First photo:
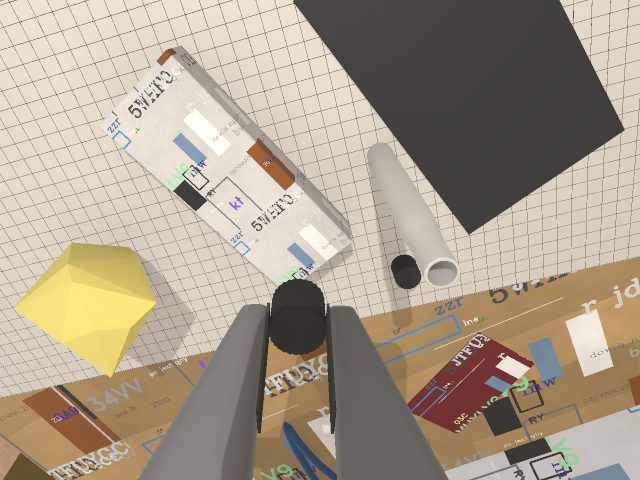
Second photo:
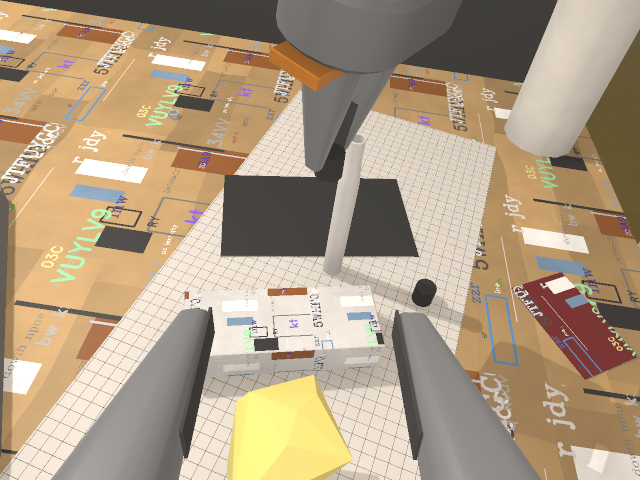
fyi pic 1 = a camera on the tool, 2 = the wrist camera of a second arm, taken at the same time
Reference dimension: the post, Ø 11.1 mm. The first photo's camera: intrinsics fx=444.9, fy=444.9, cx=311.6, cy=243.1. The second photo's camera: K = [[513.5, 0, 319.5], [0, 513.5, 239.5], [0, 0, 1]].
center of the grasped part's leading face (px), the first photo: (298, 300)
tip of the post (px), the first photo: (442, 273)
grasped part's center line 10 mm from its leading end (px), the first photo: (298, 320)
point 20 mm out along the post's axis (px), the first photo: (463, 313)
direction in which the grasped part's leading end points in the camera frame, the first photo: [-0.02, -0.44, 0.90]
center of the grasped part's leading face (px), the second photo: (328, 173)
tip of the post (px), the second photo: (357, 138)
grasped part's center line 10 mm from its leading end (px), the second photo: (330, 159)
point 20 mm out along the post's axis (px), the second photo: (363, 110)
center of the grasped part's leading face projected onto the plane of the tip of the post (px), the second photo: (327, 178)
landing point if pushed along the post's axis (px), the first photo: (298, 294)

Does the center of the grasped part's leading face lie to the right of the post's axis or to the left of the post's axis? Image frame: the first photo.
left

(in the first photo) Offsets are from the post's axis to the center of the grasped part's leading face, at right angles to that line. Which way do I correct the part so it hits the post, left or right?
right

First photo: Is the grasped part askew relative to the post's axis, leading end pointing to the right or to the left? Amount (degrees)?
0°

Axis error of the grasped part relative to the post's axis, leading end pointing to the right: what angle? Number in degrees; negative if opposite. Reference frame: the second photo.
1

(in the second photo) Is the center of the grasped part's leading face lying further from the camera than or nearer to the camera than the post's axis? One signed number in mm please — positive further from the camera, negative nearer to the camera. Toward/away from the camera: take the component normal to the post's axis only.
-42.5
